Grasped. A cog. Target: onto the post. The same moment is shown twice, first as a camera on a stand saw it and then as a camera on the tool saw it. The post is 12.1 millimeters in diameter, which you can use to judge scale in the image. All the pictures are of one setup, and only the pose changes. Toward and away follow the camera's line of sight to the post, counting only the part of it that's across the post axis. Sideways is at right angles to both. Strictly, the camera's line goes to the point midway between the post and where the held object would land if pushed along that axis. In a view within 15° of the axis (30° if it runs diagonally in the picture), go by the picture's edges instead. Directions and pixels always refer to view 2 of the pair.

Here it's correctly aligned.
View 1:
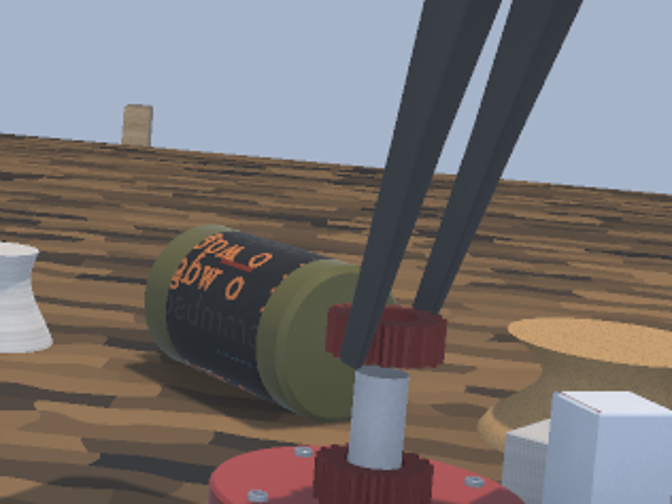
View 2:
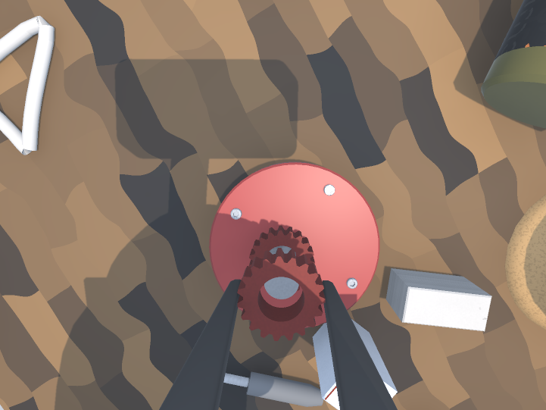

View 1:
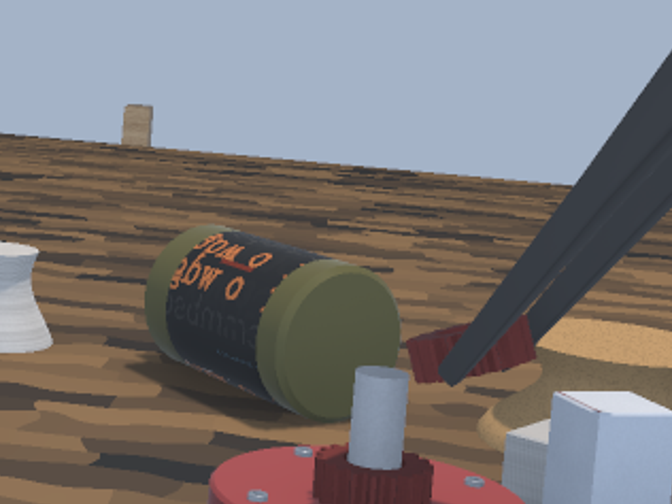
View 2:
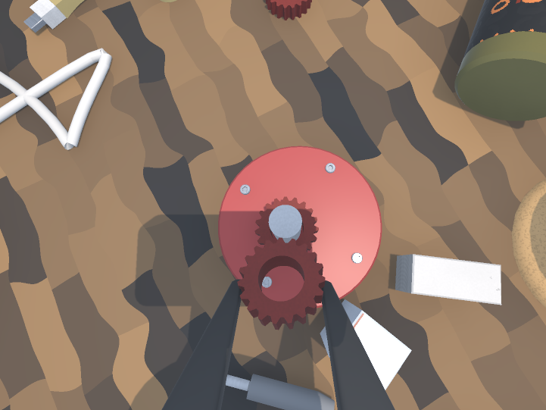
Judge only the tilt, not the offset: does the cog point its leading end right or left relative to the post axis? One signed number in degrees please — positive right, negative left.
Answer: 1.9
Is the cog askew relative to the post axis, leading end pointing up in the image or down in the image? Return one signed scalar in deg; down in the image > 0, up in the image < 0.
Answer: 19.6
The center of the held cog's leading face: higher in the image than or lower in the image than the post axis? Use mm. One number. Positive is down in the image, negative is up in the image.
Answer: 22
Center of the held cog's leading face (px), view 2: [283, 286]
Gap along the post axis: 5 mm

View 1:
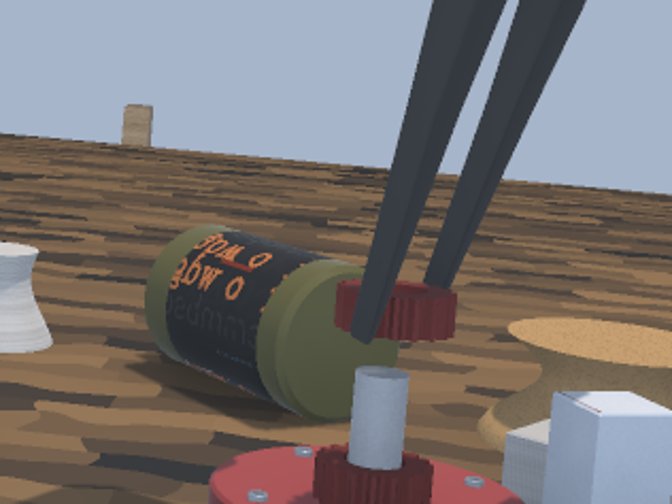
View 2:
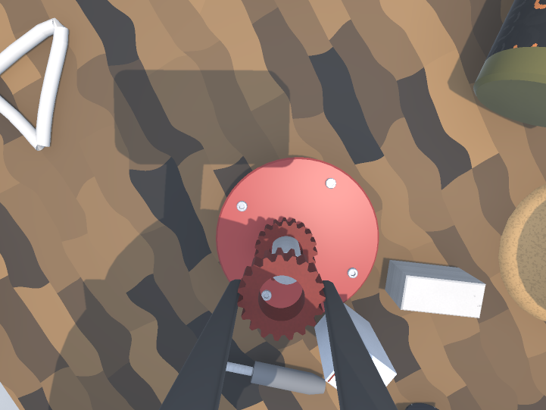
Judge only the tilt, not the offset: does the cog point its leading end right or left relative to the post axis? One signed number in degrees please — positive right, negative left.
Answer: -0.7
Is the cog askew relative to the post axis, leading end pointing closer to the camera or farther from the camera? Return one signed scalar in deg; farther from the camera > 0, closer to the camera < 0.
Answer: 1.1
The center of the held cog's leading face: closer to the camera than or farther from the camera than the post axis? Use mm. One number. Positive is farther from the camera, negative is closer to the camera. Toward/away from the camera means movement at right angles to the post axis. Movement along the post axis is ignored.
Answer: 3
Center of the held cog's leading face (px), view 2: [281, 287]
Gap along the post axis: 11 mm

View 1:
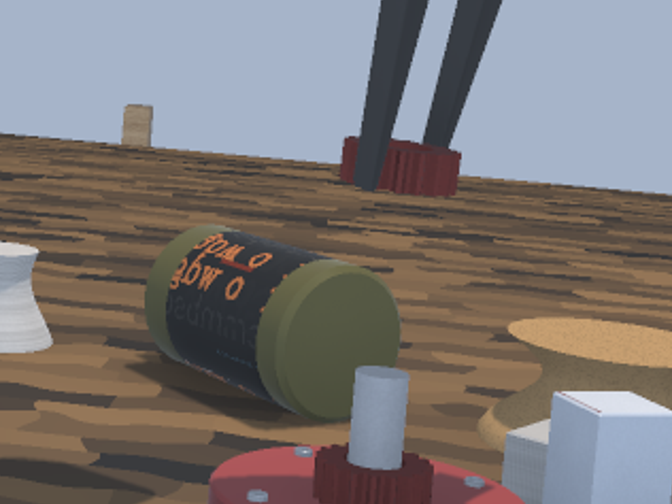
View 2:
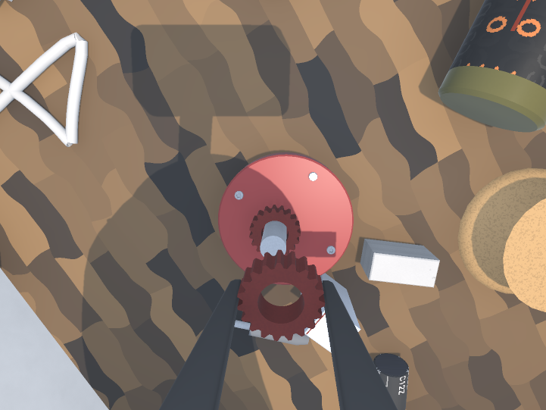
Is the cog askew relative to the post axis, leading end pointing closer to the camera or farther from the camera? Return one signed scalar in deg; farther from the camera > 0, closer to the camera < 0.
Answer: -2.7
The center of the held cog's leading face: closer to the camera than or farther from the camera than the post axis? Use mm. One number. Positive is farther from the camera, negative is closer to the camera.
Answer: -3
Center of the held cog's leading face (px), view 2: [281, 287]
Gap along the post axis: 42 mm

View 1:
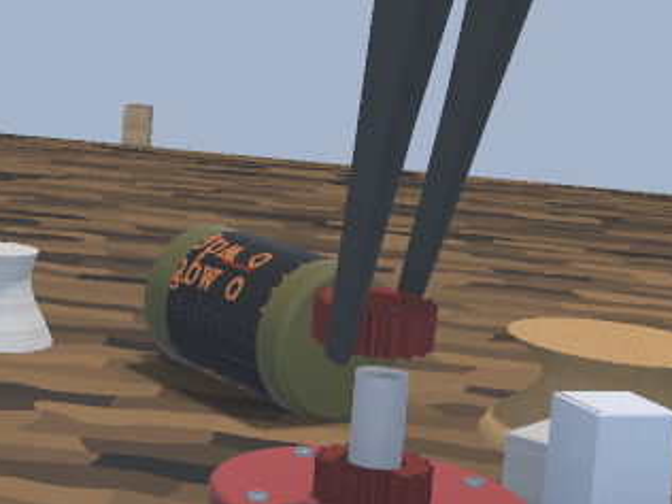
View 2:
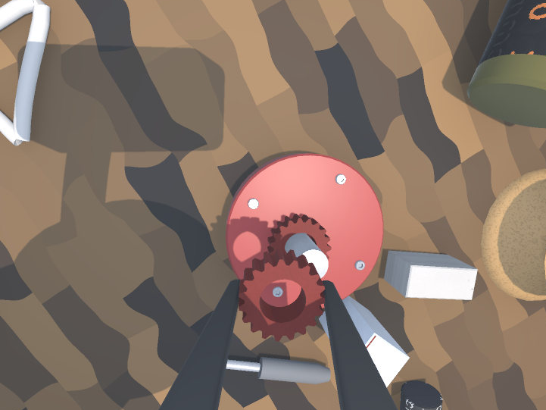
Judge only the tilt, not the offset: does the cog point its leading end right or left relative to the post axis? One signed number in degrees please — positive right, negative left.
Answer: 4.5
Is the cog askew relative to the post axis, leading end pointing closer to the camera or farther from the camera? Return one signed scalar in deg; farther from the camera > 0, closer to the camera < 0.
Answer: -0.8
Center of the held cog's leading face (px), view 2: [280, 287]
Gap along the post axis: 10 mm
